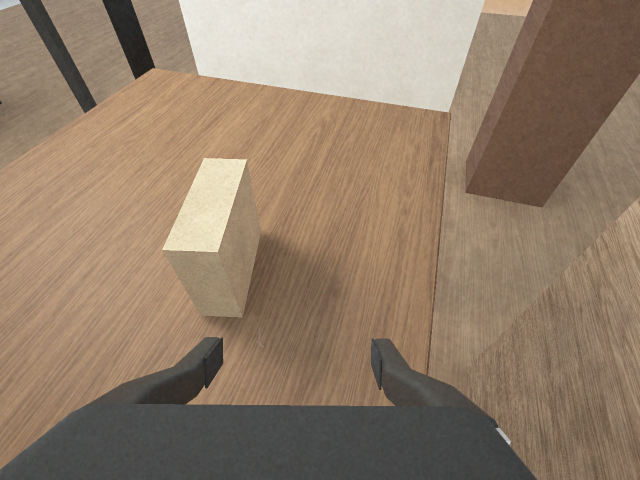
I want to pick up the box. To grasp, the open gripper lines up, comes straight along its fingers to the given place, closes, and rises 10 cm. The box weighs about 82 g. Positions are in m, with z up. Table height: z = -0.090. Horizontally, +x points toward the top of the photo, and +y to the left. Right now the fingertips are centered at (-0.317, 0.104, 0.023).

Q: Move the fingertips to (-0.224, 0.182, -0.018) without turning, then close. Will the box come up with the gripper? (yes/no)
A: yes

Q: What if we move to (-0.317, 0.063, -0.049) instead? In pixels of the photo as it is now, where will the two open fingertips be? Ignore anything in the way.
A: (315, 395) and (422, 396)

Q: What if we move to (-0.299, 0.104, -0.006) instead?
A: (240, 338) and (361, 339)
